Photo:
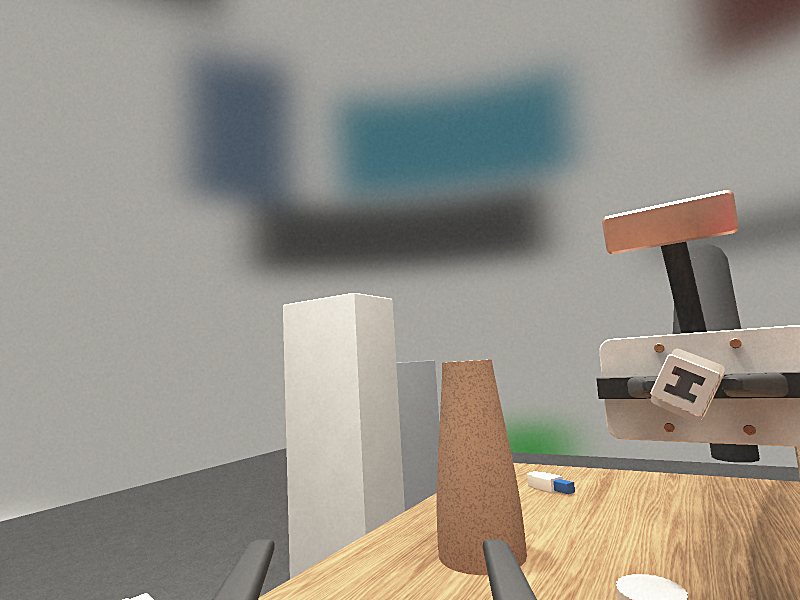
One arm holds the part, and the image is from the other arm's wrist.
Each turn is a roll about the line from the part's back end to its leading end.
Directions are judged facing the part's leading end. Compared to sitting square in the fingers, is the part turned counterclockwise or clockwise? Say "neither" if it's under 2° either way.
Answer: clockwise
